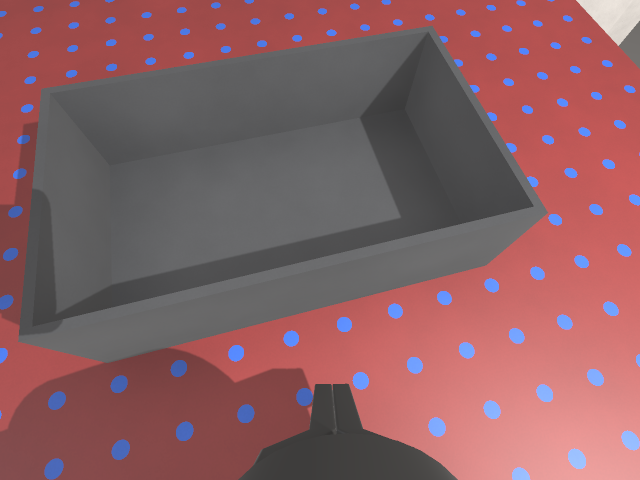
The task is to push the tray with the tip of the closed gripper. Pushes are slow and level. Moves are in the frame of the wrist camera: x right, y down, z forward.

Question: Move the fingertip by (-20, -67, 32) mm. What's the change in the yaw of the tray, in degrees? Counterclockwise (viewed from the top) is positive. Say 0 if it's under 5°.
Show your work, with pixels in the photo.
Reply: The push goes from (331, 400) to (288, 233).
In the photo, it goes mostly up.
The center of mass is at (281, 192).
The push's line passes through the center of mass.
Pushing up, through the center of mass, slides it with almost no turn.
Answer: 0

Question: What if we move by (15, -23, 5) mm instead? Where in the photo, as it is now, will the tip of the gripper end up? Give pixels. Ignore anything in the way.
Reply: (366, 340)

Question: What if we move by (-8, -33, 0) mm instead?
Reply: (312, 317)
